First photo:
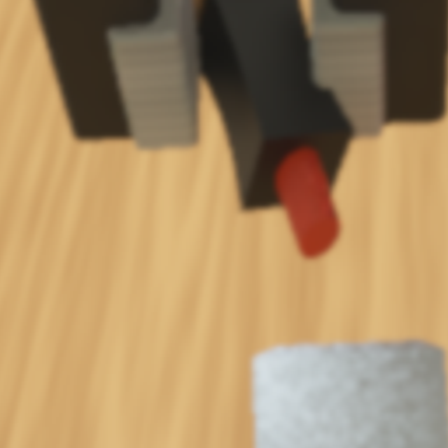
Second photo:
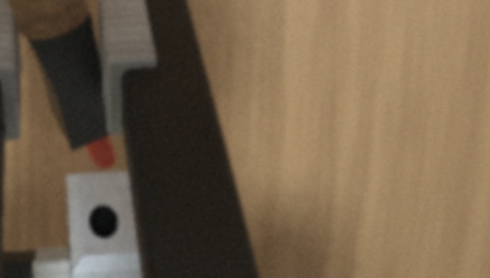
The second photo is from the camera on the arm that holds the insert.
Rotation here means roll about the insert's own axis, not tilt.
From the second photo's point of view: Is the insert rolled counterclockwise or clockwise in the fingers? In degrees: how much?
15° counterclockwise
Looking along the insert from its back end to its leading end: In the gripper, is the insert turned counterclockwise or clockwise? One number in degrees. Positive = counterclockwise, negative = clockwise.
15
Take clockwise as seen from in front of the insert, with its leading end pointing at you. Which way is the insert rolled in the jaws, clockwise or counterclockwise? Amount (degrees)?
15° clockwise
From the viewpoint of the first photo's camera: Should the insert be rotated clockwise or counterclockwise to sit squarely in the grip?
counterclockwise
